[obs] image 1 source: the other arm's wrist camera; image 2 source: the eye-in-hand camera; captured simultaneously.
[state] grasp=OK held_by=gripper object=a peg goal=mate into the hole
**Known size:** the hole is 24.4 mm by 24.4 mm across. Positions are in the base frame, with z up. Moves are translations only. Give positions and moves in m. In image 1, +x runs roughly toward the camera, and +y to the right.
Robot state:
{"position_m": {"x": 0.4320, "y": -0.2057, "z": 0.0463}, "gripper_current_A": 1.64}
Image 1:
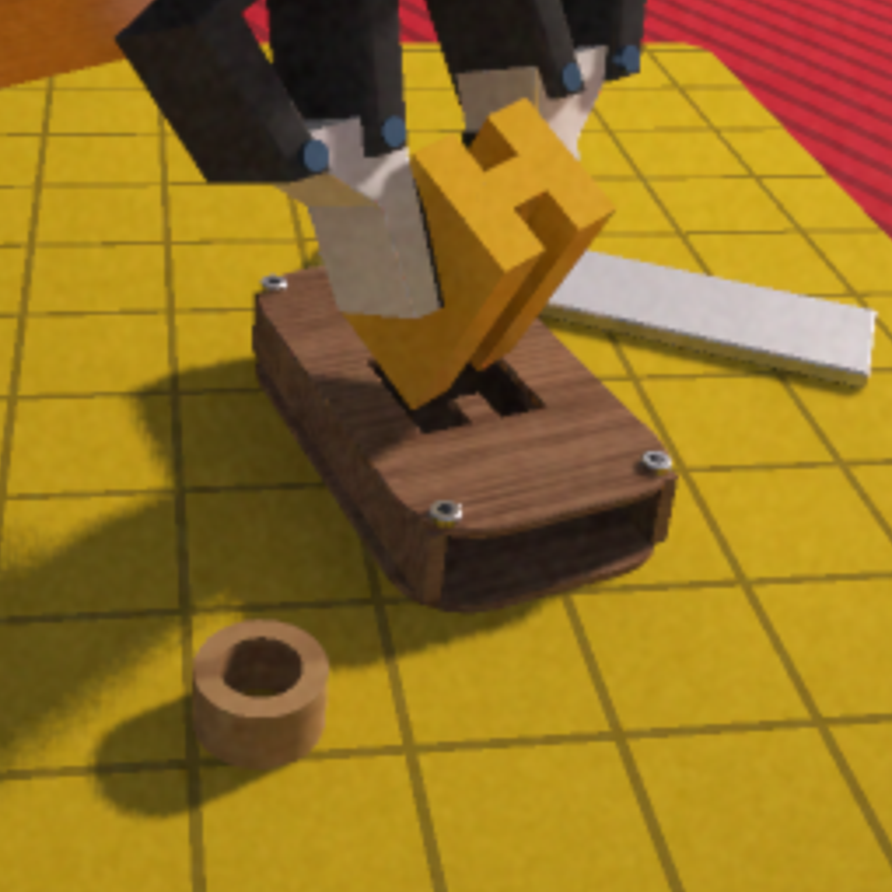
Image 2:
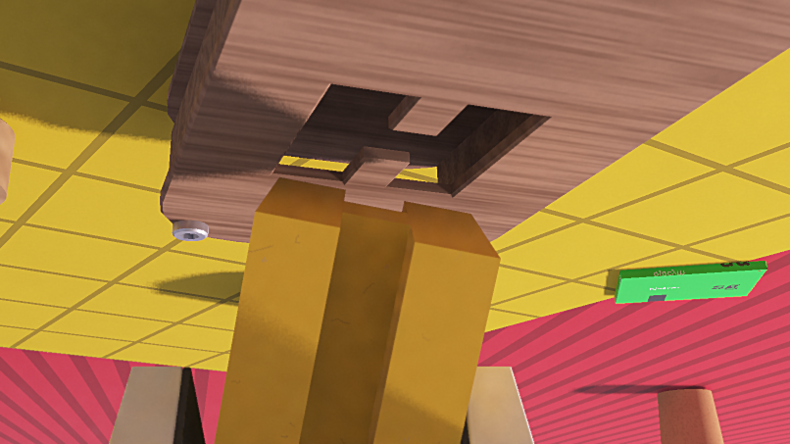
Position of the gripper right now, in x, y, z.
{"x": 0.4320, "y": -0.2057, "z": 0.0463}
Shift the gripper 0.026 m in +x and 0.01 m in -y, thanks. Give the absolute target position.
{"x": 0.4580, "y": -0.2157, "z": 0.0463}
